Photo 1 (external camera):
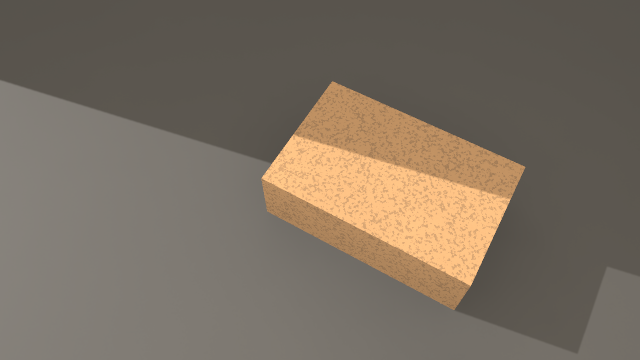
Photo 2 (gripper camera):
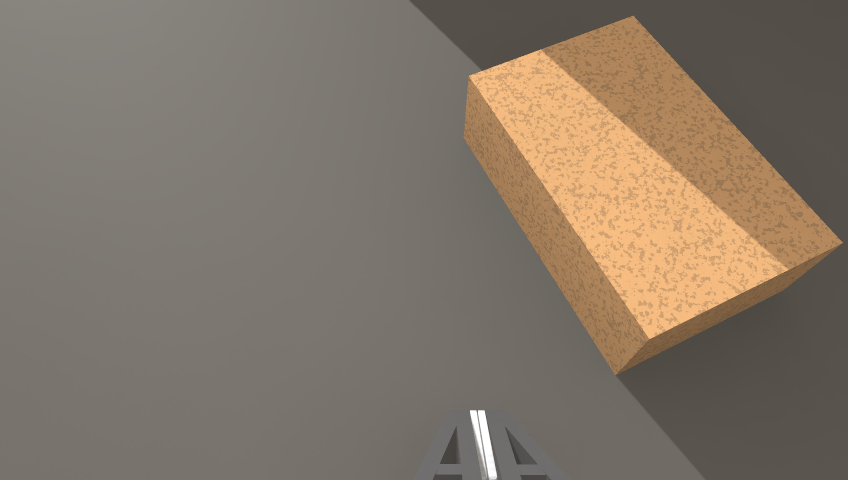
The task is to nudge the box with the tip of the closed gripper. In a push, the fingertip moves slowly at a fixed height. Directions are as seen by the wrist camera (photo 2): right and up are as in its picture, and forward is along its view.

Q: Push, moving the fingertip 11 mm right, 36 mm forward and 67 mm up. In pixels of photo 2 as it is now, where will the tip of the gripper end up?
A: (505, 149)

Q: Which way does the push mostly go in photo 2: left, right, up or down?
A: up

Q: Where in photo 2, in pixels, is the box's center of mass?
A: (624, 182)

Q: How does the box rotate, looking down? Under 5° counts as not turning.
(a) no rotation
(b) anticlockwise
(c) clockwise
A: c
